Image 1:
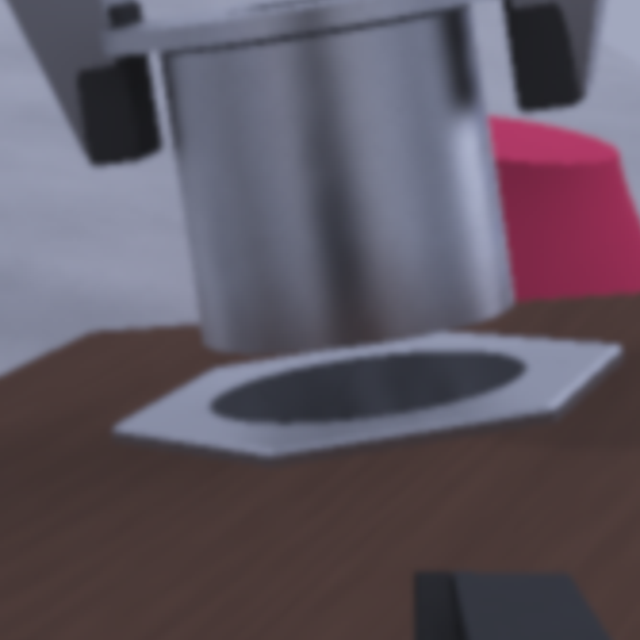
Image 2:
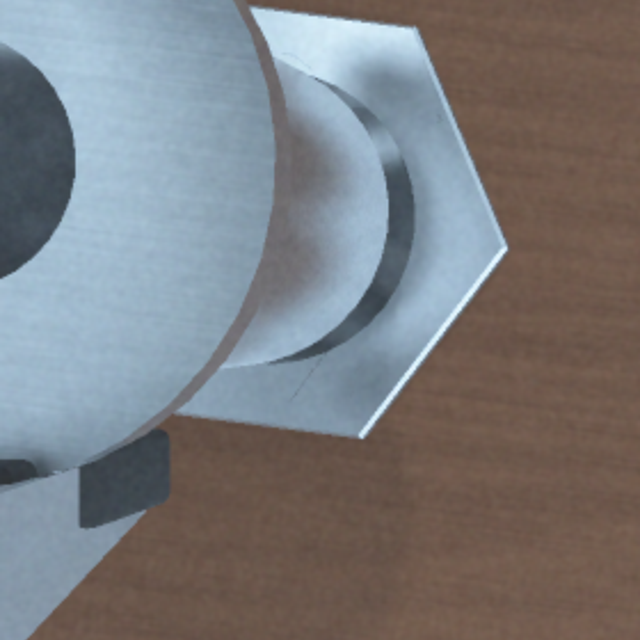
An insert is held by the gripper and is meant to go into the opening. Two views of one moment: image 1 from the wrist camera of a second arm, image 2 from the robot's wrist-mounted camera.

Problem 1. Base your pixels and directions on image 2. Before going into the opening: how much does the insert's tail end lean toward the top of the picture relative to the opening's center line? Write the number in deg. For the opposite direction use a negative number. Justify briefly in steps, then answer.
Leading end at x=233, y=210
20 mm back along its center line: x=77, y=183
If it were straight, that would be at x=77, y=183
The difference has a component of 0.1 px toward the bottom of the picture
At about 13.86 px/mm, that's 0.1 / 13.86 = 0.0 mm
Its tail end leans asin(0.0 / 20) = 0° that way
Answer: 0
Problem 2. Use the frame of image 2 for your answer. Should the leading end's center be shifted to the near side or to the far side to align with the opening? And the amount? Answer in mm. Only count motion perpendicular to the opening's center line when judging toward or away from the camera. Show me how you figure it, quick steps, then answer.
Image 2: leading end at x=233, y=210, opening at x=267, y=216
Image 1: leading end at x=356, y=319, opening at x=366, y=385
Let g be the gap along the axis, d the offset away from image 2's camera, and s the offset downward in image 2
s ≈ 0.0 mm
In image 2 it looks 2.9 mm out along the axis: 0.47 g + 0.88 d = 2.9
In image 1 it looks 6.3 mm out along the axis: 0.98 g - 0.18 d - 0.08 s = 6.3
Solving: g = 6.4 mm, d = -0.1 mm
Answer: Far side, 0.1 mm
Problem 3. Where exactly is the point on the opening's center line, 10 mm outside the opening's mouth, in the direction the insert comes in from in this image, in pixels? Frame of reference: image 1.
x=350, y=282
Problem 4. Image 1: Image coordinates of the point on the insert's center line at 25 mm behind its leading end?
x=317, y=60
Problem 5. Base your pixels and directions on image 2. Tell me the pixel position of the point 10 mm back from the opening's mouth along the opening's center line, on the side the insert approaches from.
x=209, y=206
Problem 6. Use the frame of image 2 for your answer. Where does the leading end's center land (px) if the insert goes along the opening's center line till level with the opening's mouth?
x=268, y=216
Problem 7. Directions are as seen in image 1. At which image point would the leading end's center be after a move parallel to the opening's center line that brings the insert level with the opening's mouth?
x=366, y=385
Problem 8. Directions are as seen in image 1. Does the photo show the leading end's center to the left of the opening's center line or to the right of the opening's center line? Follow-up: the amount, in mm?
0.0 mm
